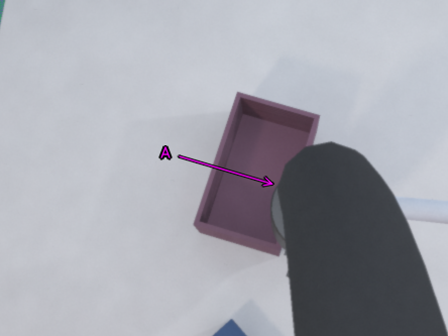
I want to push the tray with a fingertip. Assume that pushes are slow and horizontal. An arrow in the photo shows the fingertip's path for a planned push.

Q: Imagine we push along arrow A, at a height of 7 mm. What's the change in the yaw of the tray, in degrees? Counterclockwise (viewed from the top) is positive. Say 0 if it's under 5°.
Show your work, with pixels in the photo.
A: The push goes from (179, 156) to (272, 183).
In the photo, it goes mostly right.
The center of mass is at (258, 177).
The push's line passes through the center of mass.
Pushing right, through the center of mass, slides it with almost no turn.
Answer: 0
